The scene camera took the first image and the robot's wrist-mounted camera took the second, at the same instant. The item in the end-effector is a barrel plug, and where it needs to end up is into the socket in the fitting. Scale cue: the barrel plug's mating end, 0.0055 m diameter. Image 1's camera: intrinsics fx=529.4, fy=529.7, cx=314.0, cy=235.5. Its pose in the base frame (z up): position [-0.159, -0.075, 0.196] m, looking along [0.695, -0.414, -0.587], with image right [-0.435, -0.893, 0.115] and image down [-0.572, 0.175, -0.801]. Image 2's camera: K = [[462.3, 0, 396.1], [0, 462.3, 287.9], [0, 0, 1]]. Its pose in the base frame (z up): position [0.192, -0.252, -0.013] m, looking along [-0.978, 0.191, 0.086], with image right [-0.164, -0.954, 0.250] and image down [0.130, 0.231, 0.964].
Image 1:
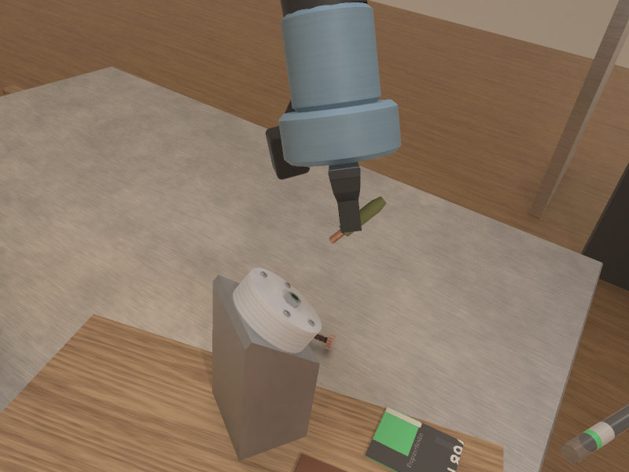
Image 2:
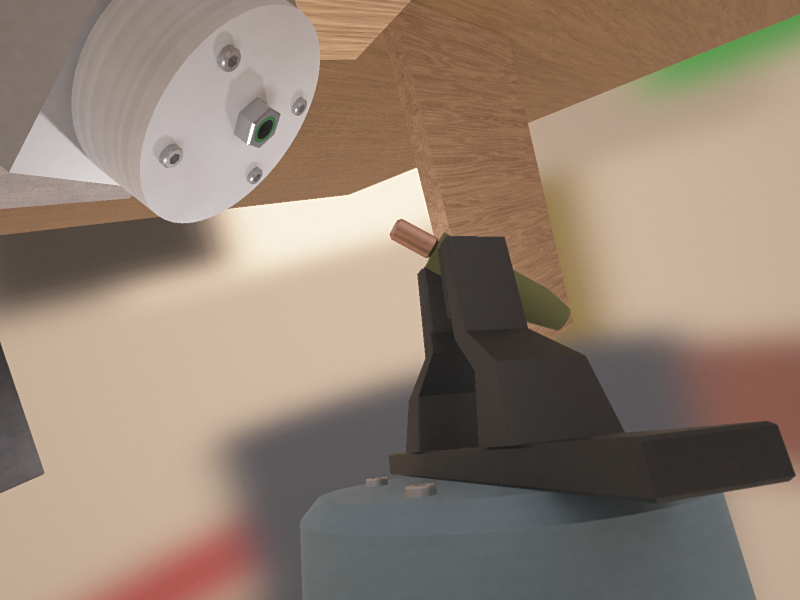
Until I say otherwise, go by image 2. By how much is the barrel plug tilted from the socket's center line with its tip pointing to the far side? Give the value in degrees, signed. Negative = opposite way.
-5
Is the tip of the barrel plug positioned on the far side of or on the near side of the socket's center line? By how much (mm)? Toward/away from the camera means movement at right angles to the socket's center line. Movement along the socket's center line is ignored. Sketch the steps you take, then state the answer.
Image 2: tip at [393, 227], socket at [265, 129]
Image 1: tip at [330, 241], socket at [294, 296]
Let g be the gap along the axis, d the offset away from image 2's camera, and s the offset downward in image 2
s ≈ -0.3 mm
In image 2 it looks 34.5 mm out along the axis: 0.9 g + 0.44 d = 34.5
In image 1 it looks 44.2 mm out along the axis: 0.95 g - 0.23 d - 0.21 s = 44.2
Solving: g = 43.8 mm, d = -11.1 mm
Answer: Near side, 11.1 mm
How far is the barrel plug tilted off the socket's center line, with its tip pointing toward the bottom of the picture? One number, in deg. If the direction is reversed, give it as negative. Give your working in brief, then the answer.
Tip at [393, 227]
30 mm back along its center line: [505, 288]
If it were straight, that would be at [495, 306]
The difference has a component of 20.6 px toward the top of the picture
At about 4.33 px/mm, that's 20.6 / 4.33 = 4.8 mm
Its rear end leans asin(4.8 / 30) = 9° that way, so its tip points toward the bottom of the picture
Answer: 9
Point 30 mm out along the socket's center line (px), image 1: [323, 264]
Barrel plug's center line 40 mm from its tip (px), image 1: [377, 204]
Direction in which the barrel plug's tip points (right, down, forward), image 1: [-0.77, 0.61, 0.17]
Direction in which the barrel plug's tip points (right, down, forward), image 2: [-0.88, -0.47, -0.02]
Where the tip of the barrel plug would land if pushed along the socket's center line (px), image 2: [248, 115]
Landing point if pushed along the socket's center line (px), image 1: [289, 287]
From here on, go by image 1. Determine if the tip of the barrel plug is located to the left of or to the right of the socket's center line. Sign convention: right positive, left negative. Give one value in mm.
-6.8
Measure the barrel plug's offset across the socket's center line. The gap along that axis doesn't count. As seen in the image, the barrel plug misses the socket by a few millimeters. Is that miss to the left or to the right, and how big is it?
To the left, 6.8 mm
